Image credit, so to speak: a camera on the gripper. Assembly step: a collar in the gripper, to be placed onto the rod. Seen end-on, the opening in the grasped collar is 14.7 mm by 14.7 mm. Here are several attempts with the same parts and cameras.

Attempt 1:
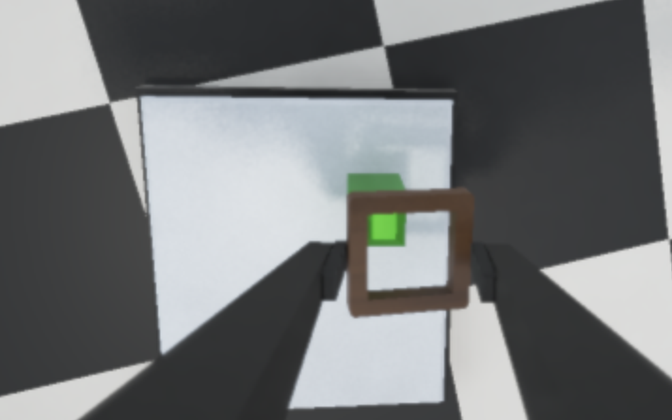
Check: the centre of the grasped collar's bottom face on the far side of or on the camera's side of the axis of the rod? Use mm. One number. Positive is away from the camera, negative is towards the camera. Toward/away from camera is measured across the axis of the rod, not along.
4.4

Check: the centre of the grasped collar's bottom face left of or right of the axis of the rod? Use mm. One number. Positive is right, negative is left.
3.7

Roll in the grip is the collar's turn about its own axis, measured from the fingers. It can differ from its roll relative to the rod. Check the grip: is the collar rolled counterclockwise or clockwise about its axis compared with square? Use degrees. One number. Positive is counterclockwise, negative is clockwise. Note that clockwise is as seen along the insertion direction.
0

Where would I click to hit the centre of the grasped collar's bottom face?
(406, 247)

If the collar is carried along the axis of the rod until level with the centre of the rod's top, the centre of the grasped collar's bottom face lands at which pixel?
(404, 240)

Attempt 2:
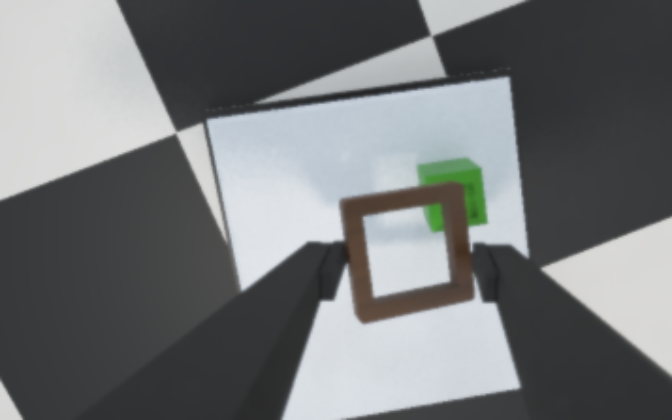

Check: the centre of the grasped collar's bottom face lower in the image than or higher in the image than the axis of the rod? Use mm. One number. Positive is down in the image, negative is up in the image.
7.2

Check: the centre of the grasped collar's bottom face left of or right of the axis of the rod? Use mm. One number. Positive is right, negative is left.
-9.5

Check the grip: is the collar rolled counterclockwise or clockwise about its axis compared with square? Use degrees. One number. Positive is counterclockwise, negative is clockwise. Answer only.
8

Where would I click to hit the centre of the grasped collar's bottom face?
(405, 248)

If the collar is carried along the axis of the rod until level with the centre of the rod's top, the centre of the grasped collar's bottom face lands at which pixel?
(404, 244)

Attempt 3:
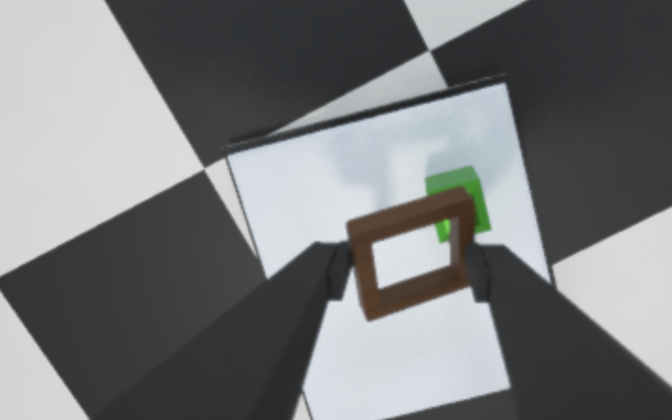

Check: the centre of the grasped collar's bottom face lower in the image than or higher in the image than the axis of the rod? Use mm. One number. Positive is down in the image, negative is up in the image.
3.6

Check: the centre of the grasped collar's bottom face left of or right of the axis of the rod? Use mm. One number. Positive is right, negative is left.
-9.2

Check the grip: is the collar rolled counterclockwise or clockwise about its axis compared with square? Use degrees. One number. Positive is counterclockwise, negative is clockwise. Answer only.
5

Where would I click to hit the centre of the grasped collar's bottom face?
(409, 247)

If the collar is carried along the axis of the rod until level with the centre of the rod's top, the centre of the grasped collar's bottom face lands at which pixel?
(409, 233)

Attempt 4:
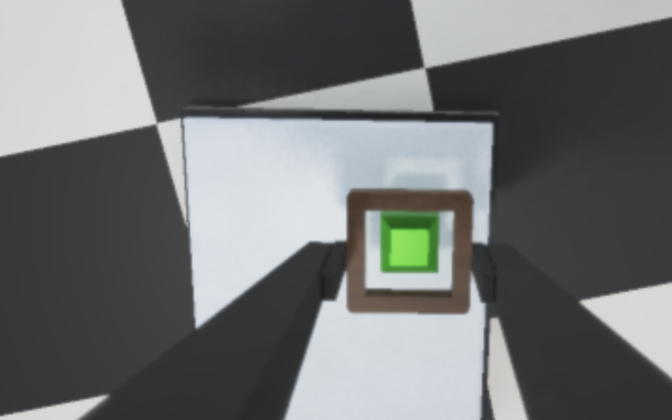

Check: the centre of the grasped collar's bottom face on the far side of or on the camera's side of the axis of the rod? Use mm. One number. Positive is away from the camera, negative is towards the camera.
0.0

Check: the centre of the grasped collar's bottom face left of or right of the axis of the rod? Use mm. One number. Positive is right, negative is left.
0.0

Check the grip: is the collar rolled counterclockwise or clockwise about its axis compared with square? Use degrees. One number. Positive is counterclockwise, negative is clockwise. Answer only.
0

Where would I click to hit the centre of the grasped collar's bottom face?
(409, 248)

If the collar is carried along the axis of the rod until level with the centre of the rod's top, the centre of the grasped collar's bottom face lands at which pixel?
(409, 247)

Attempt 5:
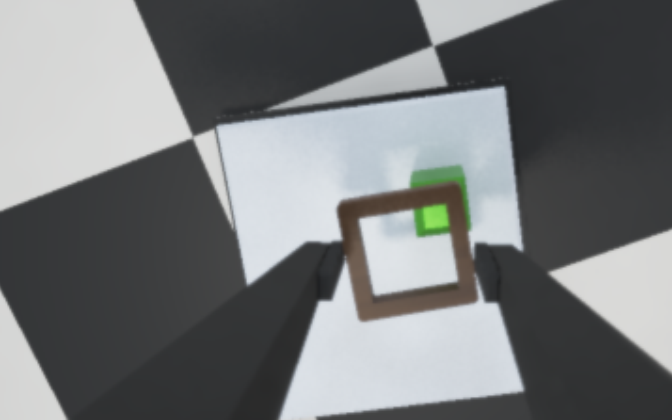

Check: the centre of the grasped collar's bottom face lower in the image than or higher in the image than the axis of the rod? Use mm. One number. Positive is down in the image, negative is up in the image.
5.3

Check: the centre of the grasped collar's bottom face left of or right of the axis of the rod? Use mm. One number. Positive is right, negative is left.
-5.6

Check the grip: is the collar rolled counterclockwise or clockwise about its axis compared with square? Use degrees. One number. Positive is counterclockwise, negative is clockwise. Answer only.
11

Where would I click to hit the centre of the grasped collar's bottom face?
(408, 248)

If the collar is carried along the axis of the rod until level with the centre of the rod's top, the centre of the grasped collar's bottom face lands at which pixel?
(410, 237)
